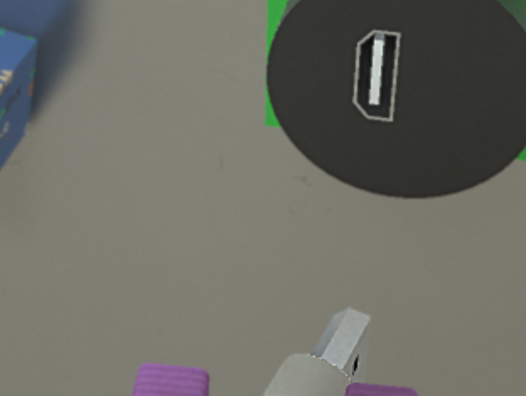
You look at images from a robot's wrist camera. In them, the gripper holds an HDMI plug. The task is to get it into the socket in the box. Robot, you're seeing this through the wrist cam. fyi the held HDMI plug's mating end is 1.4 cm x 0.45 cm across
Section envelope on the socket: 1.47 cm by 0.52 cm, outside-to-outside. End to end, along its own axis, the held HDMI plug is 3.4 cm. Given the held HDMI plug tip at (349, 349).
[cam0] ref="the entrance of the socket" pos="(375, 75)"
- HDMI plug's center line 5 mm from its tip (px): (333, 380)
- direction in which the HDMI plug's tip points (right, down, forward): [0.46, -0.43, 0.77]
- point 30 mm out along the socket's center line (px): (349, 205)
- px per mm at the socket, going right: 6.8
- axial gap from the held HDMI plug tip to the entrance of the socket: 41 mm
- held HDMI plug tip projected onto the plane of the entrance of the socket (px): (384, 144)

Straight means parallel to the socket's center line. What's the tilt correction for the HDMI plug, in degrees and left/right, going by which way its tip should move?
15.0° left

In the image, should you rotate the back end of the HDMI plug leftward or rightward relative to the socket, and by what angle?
Rightward, 15.0°

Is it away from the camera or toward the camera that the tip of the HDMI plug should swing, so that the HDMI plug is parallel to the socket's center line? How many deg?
away, 2.1°

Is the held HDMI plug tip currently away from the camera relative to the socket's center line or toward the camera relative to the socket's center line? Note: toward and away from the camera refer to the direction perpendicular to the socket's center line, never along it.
away

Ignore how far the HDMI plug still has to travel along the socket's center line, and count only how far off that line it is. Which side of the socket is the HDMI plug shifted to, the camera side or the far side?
The far side, 12 mm.
